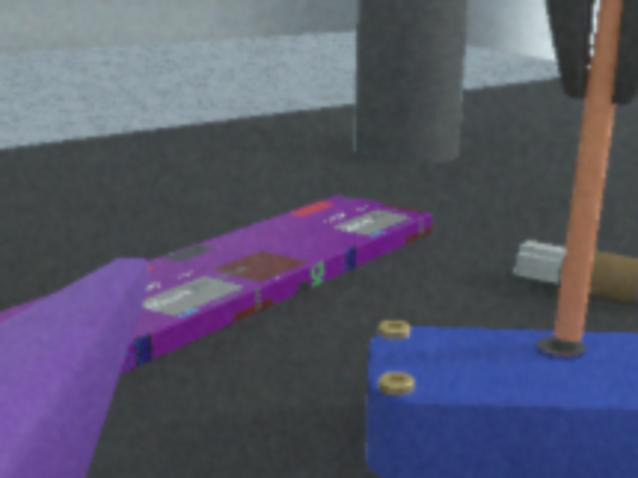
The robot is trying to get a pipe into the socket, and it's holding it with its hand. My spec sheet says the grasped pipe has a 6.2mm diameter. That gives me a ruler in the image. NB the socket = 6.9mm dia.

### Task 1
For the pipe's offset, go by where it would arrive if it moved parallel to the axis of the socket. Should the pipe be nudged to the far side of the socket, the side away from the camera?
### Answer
No
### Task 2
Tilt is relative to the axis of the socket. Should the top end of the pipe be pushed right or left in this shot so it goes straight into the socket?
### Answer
Left.
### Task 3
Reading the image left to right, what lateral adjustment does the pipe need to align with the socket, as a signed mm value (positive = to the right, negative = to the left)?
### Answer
-1.3 mm
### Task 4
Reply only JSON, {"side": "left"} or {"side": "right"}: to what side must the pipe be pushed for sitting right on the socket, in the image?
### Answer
{"side": "left"}
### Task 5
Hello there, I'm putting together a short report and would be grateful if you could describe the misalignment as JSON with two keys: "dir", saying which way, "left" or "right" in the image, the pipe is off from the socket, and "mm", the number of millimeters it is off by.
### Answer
{"dir": "right", "mm": 1.3}
